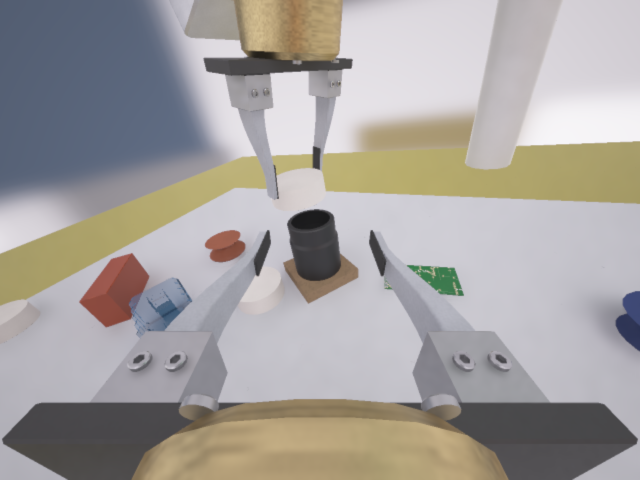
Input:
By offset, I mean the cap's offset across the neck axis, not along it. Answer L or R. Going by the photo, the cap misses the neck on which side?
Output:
L

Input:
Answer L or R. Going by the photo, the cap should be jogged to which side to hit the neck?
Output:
R

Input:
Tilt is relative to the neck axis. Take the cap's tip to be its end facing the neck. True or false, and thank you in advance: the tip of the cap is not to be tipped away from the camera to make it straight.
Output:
True

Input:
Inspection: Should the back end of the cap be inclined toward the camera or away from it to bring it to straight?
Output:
The back end should be inclined 3° away from the camera.

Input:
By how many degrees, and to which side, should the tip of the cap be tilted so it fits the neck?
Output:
2° to the left

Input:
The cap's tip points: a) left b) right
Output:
b

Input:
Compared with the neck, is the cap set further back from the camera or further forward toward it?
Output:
Further back

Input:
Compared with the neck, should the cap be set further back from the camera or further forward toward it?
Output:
Further forward

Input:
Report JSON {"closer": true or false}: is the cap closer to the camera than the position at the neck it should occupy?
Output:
{"closer": false}
